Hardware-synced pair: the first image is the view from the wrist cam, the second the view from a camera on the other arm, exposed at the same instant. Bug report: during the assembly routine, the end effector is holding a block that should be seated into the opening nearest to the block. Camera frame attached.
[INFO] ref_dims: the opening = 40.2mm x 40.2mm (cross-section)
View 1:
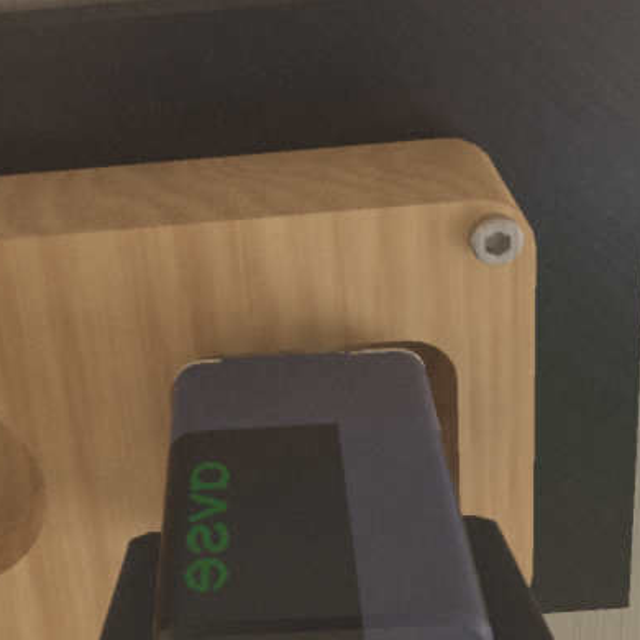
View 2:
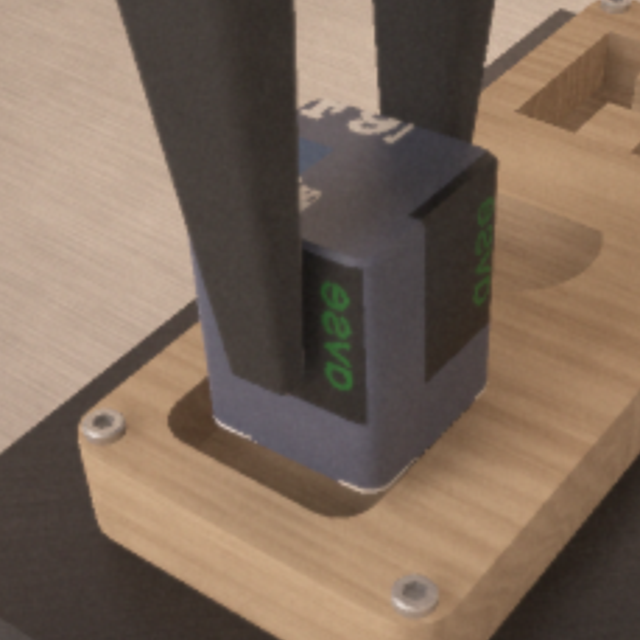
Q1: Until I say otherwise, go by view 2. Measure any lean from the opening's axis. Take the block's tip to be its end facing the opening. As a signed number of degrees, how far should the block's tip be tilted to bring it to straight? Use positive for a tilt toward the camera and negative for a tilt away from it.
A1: -3°

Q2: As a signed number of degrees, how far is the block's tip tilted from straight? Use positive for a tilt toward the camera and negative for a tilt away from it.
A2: +3°

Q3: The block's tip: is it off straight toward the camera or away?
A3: Toward, by 3°.

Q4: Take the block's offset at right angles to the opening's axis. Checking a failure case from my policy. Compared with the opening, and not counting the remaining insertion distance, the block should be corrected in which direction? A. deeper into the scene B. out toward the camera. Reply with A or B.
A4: A

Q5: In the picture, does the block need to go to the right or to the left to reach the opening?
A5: It needs to go to the left.

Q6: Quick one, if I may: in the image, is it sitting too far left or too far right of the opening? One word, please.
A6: right
